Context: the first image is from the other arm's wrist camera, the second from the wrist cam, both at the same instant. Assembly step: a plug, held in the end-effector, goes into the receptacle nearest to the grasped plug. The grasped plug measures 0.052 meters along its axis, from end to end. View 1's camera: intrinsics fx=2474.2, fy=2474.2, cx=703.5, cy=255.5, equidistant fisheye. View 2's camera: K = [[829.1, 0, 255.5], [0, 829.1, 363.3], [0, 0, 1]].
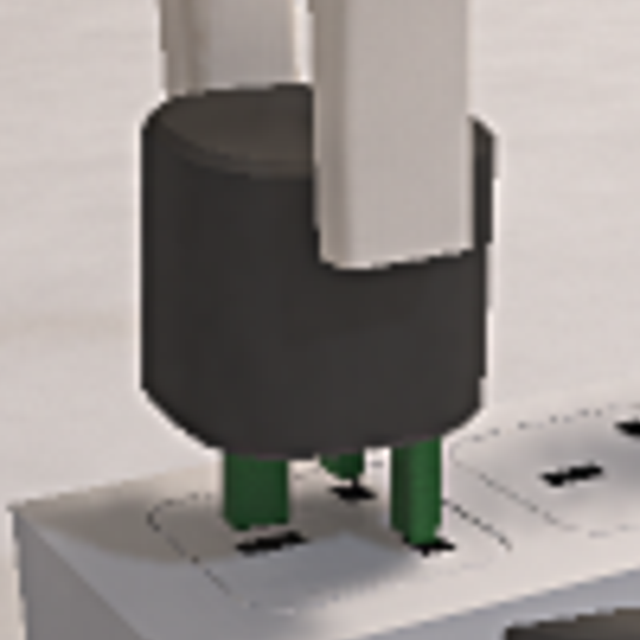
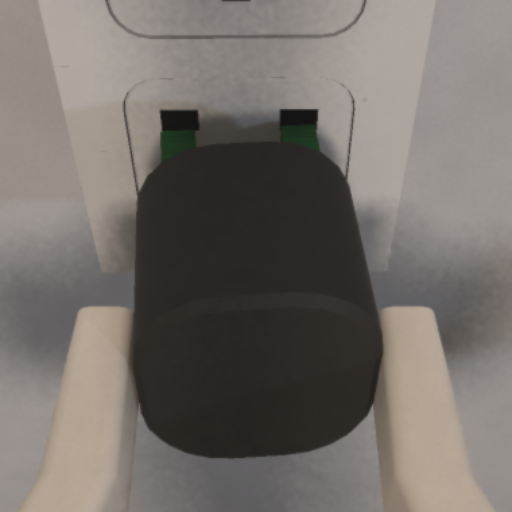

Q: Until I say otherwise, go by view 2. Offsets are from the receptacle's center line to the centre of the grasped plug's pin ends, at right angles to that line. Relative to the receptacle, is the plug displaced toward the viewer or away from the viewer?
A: Away from the viewer
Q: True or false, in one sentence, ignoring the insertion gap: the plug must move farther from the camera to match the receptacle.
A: False, it must not move farther from the camera.
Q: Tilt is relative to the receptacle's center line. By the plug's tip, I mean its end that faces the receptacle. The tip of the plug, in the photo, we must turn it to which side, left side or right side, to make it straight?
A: right
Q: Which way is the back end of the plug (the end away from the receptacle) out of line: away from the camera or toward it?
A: Toward it
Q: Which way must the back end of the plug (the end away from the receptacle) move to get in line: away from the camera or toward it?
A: Away from the camera
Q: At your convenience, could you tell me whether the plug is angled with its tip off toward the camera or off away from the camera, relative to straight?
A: Away
